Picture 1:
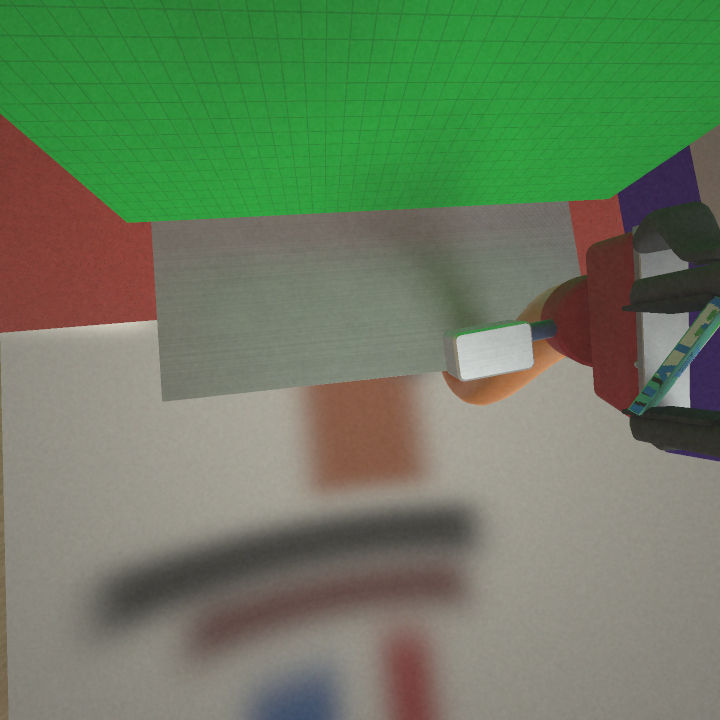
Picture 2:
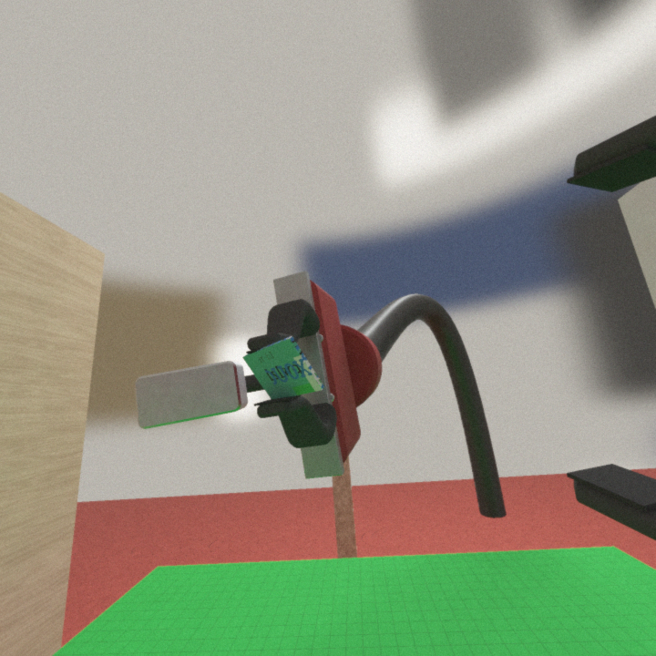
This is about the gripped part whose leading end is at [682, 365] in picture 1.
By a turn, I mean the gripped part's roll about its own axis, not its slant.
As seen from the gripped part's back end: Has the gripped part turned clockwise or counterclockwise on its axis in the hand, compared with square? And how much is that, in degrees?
Clockwise, 29°
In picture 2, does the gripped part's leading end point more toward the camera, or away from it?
Toward
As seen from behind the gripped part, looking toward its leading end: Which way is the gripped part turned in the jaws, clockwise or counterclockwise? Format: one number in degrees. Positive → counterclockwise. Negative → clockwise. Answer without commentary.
-29
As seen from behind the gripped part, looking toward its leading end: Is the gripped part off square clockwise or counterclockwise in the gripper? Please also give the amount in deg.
Clockwise, 29°
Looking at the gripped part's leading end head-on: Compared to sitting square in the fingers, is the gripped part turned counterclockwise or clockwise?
Counterclockwise
